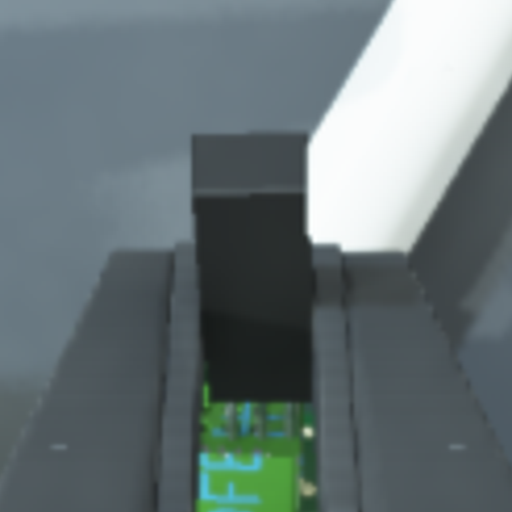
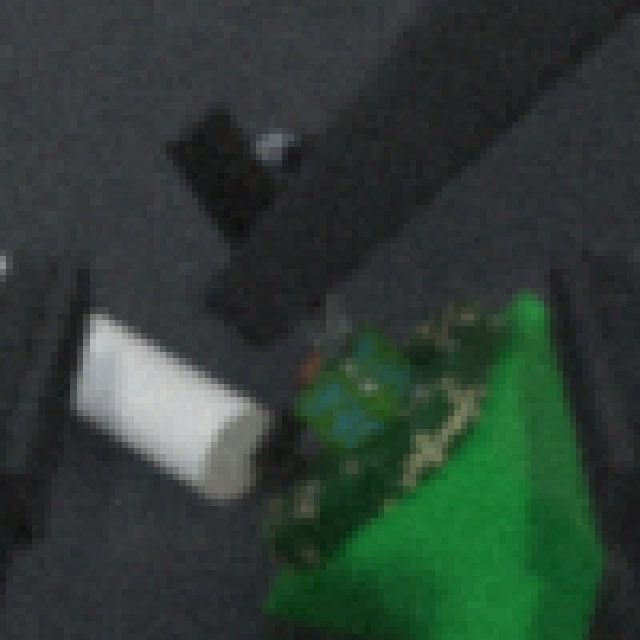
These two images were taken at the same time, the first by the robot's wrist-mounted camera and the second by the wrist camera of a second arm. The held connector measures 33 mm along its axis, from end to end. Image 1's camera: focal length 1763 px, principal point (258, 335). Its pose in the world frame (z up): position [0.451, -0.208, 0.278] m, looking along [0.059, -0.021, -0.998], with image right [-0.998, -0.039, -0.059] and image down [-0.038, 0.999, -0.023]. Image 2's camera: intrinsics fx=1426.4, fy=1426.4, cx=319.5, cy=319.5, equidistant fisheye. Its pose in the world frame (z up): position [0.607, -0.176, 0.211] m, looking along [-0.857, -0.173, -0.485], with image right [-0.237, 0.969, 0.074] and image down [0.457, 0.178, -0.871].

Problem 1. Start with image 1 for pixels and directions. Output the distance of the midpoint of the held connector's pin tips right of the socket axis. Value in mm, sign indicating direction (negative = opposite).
2.7

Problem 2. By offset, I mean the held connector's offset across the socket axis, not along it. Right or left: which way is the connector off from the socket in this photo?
It's off to the right.

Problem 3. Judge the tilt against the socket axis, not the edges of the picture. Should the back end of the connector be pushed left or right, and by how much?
Right, 2°

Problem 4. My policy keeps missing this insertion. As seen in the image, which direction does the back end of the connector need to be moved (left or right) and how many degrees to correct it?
Right, 2 degrees

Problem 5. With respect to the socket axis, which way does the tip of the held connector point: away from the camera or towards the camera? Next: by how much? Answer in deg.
away, 15°

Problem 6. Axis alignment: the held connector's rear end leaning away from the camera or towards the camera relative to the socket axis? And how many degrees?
towards, 15°

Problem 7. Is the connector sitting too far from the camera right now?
No

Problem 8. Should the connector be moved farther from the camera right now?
Yes

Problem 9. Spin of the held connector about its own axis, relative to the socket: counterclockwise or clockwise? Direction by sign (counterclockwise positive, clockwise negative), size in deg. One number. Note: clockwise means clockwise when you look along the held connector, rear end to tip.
4

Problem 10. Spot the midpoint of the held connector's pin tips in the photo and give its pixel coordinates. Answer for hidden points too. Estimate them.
(262, 423)

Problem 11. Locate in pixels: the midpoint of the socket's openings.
(231, 418)

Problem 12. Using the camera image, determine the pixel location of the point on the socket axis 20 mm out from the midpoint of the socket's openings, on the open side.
(228, 226)

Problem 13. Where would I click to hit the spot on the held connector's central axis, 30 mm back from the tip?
(251, 185)

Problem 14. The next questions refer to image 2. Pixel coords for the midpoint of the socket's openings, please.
(331, 367)

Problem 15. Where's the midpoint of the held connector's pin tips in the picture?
(339, 346)

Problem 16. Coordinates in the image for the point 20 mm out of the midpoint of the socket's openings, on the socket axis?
(210, 254)

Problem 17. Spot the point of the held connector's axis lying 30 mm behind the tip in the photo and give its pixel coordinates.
(205, 141)

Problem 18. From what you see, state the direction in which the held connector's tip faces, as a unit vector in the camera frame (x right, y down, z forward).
[0.53, 0.80, 0.29]

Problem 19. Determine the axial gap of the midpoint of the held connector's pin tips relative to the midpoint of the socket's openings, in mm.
0.7 mm

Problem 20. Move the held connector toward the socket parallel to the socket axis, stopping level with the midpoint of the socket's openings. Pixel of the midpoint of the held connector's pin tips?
(343, 350)

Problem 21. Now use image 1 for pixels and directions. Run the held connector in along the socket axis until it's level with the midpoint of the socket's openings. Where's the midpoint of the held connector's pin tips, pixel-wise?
(262, 429)

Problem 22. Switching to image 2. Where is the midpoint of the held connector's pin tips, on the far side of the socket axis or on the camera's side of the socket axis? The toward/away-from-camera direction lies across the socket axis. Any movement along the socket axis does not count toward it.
far side

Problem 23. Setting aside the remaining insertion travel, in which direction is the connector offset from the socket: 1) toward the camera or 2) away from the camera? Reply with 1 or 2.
2
